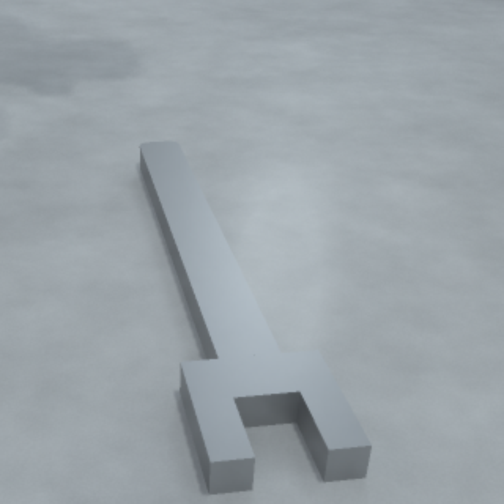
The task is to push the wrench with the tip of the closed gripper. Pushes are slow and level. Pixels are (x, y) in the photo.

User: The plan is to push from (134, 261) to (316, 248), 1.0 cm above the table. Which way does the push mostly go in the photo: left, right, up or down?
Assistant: right

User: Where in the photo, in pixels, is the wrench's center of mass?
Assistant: (209, 275)

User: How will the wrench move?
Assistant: It slides, and turns clockwise by about 30° (seen from above).
